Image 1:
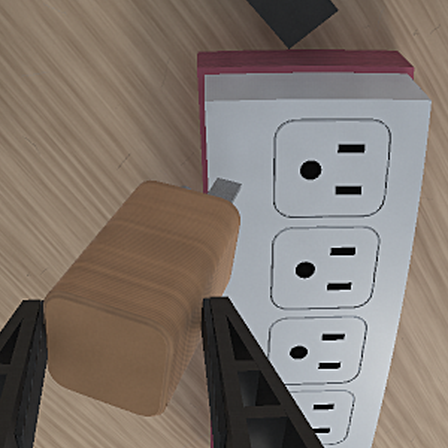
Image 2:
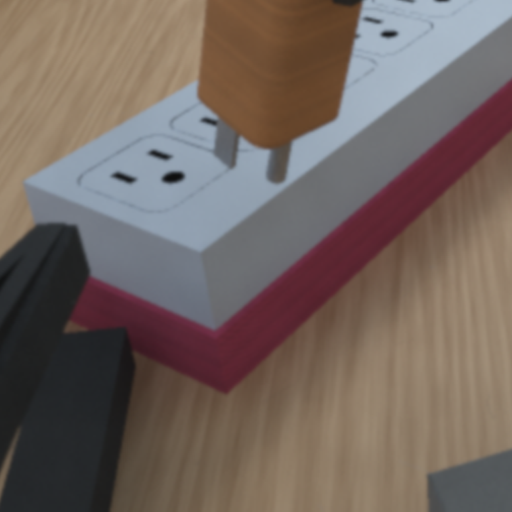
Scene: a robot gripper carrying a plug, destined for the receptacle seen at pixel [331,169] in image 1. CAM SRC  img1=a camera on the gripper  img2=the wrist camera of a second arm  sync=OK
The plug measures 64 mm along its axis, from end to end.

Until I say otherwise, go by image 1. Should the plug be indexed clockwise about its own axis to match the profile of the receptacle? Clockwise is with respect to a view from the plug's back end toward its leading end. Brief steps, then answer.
Across its leading end, its midline runs from [177, 190] to [237, 206]
Matched to the receptacle, that would run from [177, 195] to [238, 202]
So it's rolled about 9° clockwise
So: No
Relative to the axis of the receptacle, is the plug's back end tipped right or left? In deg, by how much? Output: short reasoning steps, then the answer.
Leading end at [207, 198]
50 mm back along its center line: [131, 316]
If it were straight, that would be at [206, 321]
The difference has a component of 73.2 px left
At about 5.01 px/mm, that's 73.2 / 5.01 = 14.6 mm
Its back end leans asin(14.6 / 50) = 17° that way, so its leading end points right
So: Left, 17°
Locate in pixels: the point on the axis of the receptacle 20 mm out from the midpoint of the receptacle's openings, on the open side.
[345, 205]
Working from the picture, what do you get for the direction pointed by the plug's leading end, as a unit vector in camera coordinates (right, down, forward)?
[0.38, -0.55, 0.75]
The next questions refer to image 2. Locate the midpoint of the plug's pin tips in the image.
[259, 164]
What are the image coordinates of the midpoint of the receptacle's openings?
[156, 171]
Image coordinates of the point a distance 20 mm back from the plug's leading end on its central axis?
[269, 99]
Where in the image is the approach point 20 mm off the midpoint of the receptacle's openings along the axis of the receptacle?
[142, 103]
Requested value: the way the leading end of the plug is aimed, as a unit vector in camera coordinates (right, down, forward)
[-0.24, 0.73, 0.64]
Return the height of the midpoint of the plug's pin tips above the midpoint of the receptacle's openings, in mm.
11.4 mm
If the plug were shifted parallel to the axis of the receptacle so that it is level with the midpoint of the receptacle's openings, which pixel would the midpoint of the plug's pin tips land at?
[264, 204]
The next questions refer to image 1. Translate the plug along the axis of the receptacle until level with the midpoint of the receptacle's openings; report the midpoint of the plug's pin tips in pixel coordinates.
[207, 179]
